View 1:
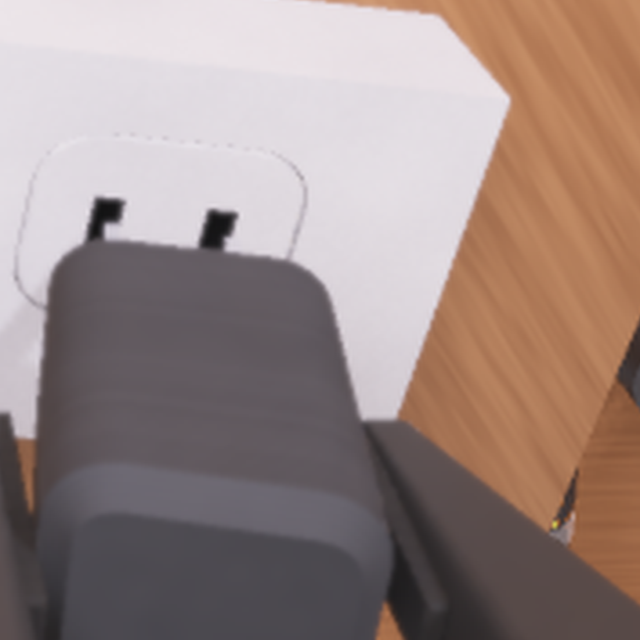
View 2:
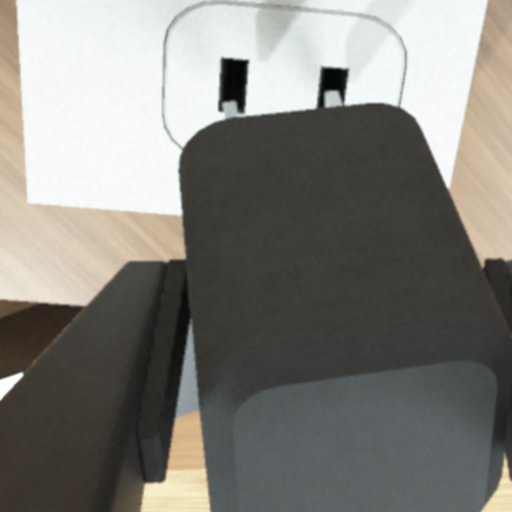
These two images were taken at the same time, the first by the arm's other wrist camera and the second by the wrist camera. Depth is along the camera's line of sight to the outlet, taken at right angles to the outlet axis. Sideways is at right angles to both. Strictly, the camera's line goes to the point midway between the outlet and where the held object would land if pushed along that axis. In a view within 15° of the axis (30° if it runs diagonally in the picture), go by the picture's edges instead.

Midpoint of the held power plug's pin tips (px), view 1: (169, 254)
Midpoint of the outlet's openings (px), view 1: (158, 235)
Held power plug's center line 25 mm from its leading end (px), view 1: (183, 406)
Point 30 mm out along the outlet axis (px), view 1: (230, 422)
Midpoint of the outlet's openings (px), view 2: (282, 90)
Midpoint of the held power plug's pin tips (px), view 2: (281, 115)
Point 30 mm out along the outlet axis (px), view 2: (271, 247)
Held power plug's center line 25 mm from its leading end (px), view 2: (313, 250)
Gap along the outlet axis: 4.6 mm
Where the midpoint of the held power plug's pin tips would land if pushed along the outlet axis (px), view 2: (282, 95)
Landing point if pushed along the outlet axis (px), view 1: (159, 229)
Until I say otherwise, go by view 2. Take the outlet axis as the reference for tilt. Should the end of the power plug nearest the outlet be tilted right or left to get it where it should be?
right
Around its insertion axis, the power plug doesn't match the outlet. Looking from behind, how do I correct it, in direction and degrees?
Clockwise by 6.4°
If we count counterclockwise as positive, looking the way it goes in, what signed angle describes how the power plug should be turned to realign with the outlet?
-6.4°
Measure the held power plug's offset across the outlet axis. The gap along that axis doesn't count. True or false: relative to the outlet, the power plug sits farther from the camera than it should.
True
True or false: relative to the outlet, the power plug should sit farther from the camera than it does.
False
